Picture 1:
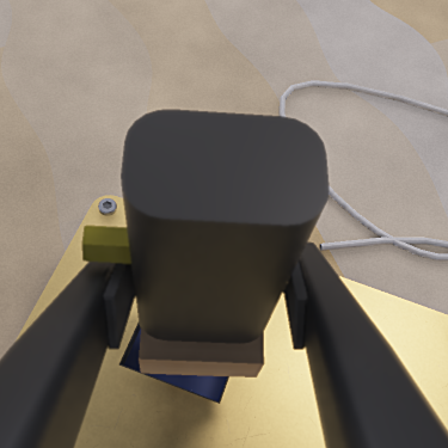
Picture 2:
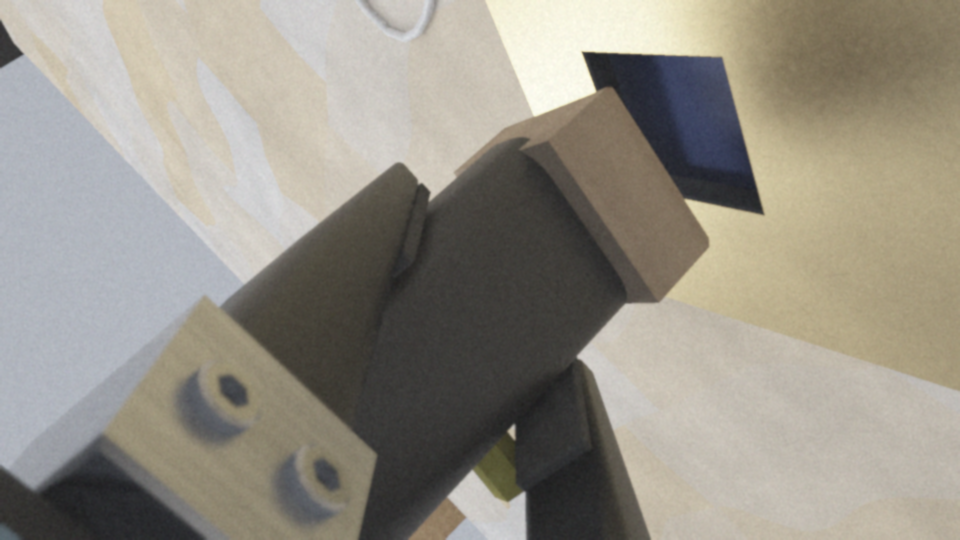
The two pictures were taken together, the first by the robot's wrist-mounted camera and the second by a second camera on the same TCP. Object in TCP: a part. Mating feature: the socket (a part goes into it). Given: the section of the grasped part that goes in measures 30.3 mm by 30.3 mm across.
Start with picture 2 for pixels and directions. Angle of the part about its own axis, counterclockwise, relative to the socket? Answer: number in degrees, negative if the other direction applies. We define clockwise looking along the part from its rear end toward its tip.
19

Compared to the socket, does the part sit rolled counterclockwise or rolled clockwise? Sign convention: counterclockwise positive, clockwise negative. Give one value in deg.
19

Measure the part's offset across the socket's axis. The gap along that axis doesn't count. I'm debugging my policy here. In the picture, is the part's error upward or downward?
Upward

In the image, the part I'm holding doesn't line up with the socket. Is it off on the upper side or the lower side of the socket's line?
upper

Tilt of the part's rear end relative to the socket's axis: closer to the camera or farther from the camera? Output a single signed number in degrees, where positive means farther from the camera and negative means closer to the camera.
-2

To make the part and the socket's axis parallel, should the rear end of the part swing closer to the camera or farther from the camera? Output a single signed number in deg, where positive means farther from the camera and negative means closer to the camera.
2

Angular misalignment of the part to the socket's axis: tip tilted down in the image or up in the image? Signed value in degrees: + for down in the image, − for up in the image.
-1

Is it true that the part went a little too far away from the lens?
No

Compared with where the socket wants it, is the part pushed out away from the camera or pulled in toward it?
Pulled in
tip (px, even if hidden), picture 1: [200, 322]
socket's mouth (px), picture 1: [188, 336]
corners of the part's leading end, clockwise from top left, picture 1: [151, 271], [252, 276], [252, 376], [144, 371]
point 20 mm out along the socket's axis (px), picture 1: [192, 311]
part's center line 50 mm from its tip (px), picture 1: [213, 240]
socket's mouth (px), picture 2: [670, 131]
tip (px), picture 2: [605, 178]
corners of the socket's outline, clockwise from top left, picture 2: [583, 53], [720, 59], [761, 212], [632, 186]
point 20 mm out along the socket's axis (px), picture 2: [600, 197]
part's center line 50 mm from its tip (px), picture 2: [397, 380]
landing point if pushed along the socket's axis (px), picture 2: [672, 117]
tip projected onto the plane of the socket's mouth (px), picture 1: [196, 343]
